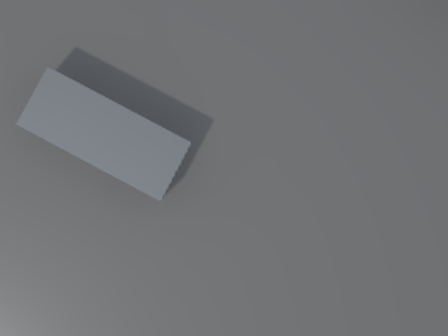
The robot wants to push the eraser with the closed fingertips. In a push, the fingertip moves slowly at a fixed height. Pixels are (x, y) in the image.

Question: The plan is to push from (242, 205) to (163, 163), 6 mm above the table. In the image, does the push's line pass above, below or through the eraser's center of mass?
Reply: Through it

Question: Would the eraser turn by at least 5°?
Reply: No.
